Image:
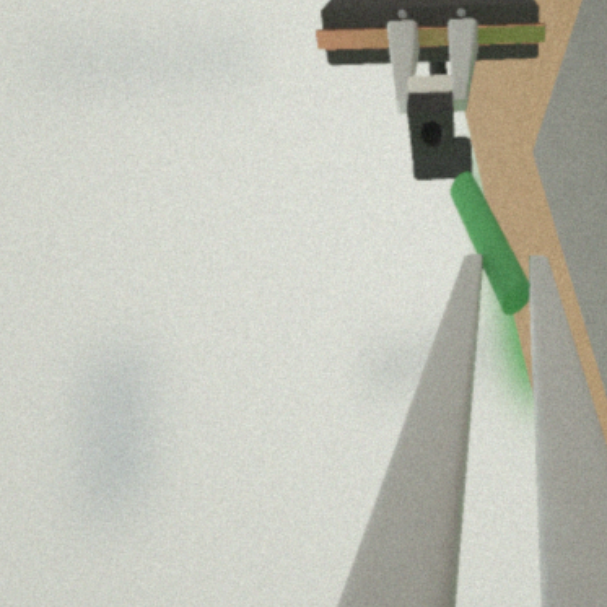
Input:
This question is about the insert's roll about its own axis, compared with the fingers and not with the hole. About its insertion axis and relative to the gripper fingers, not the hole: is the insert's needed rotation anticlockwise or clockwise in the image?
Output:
anticlockwise

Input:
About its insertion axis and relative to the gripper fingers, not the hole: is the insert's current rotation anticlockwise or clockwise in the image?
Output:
clockwise

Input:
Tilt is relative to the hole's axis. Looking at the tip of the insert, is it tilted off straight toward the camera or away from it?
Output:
Away

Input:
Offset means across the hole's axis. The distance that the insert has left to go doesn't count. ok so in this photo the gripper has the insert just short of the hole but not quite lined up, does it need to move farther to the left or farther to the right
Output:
farther to the left

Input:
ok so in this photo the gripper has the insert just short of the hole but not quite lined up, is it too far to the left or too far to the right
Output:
too far to the right

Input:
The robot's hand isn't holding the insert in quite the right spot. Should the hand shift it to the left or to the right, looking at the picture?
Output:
It should shift it to the left.

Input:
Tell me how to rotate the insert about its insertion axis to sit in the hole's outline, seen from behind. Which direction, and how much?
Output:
Counterclockwise, 22 degrees

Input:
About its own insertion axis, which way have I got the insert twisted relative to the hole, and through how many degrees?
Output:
Clockwise, through 22 degrees.

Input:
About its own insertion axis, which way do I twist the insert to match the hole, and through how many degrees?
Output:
Counterclockwise, through 22 degrees.

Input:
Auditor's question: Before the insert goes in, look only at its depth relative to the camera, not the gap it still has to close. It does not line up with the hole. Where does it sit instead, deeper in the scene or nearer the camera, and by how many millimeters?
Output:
Nearer the camera, 7.3 mm

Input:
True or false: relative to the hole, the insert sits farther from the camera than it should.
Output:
False

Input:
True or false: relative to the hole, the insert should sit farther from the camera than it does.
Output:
True

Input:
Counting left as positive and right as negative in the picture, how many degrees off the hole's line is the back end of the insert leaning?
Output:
-14°

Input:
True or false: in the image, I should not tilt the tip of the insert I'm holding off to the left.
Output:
True
